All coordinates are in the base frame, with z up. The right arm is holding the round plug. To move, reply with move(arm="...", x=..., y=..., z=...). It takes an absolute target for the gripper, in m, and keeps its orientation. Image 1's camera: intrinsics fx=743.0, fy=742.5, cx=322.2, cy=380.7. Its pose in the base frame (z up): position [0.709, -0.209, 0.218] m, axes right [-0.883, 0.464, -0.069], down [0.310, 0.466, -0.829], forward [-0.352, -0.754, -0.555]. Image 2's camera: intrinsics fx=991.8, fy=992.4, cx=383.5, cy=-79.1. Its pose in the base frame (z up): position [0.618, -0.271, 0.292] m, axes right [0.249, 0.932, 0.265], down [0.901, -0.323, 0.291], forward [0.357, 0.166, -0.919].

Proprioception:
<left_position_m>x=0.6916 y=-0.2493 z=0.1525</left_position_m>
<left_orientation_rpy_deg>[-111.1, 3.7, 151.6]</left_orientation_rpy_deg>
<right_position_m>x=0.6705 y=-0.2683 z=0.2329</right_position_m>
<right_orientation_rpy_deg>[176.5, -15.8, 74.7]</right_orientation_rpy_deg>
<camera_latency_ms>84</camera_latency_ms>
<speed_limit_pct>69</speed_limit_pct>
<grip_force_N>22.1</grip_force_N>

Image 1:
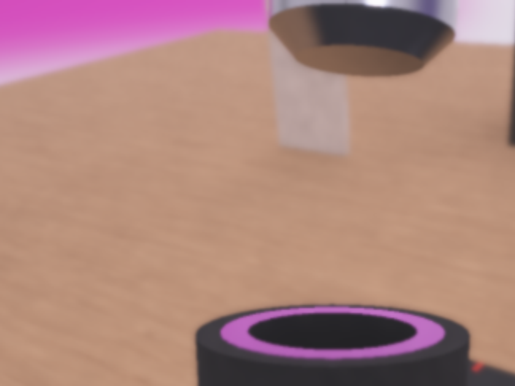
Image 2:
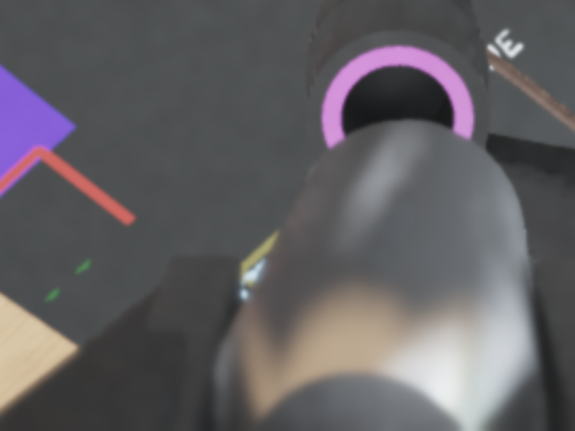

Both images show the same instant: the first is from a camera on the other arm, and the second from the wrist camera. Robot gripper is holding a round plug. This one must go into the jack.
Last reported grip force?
22.1 N
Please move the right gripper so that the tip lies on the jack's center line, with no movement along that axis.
move(arm="right", x=0.6715, y=-0.2705, z=0.2326)
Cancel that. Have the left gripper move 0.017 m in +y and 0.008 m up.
move(arm="left", x=0.6916, y=-0.2323, z=0.1605)
